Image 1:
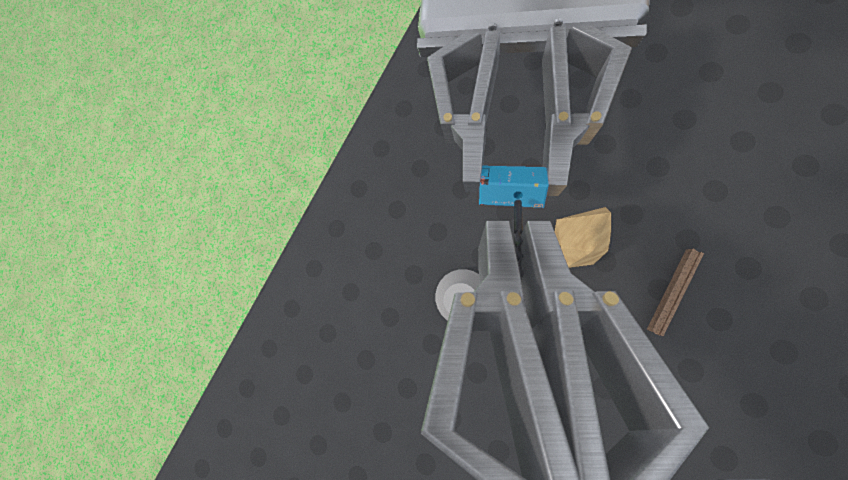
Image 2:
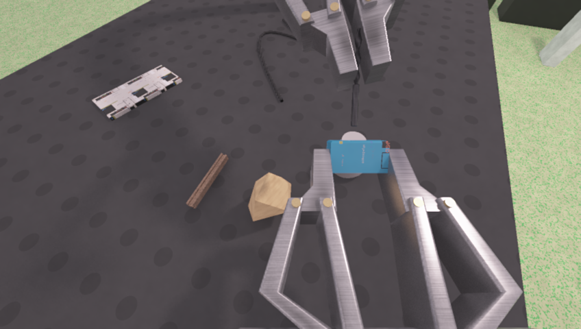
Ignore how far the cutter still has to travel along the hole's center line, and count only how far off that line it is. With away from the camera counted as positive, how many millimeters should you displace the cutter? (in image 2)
1.3 mm

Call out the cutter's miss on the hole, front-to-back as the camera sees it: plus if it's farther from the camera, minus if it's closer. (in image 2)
-1.3 mm
